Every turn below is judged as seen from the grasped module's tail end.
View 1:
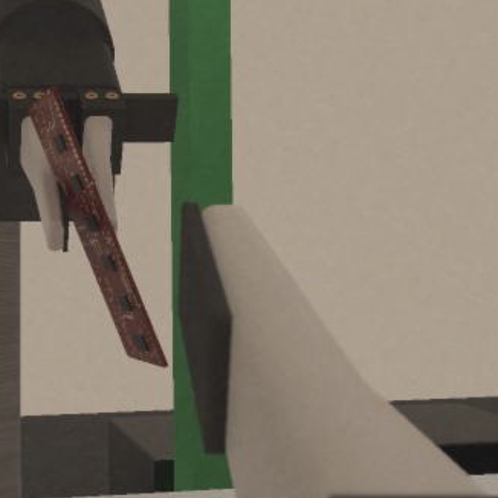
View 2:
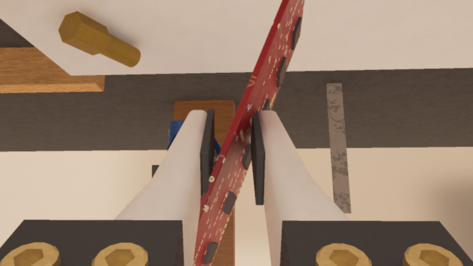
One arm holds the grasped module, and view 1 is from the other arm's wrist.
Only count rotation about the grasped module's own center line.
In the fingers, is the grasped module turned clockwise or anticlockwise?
clockwise

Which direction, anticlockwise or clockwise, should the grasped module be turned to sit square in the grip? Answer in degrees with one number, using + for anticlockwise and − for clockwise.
+21

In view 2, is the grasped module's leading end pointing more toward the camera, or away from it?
away
